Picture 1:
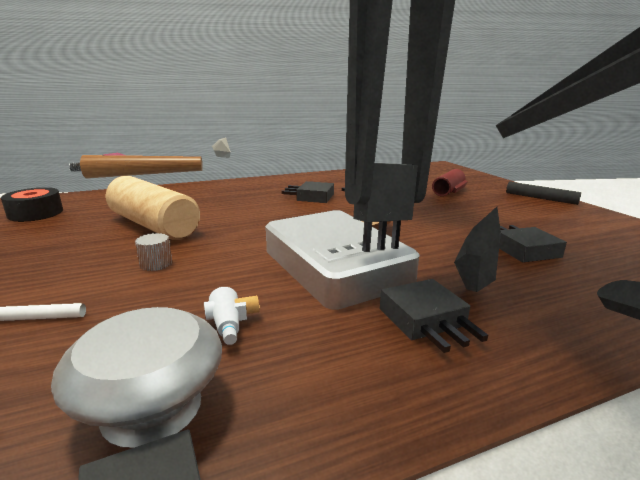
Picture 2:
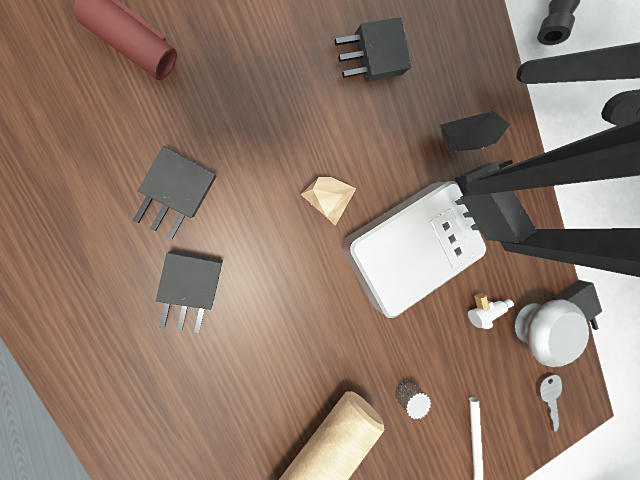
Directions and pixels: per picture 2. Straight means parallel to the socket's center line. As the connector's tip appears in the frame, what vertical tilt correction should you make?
Tip tilted up
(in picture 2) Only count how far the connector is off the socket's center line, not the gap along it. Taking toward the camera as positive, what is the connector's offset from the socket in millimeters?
-5 mm
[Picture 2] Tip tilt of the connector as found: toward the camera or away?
As found, the tip is tilted 11° away from the camera.
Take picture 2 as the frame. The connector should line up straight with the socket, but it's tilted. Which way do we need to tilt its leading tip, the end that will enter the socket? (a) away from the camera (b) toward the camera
b
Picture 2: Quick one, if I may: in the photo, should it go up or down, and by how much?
Down, 13 mm
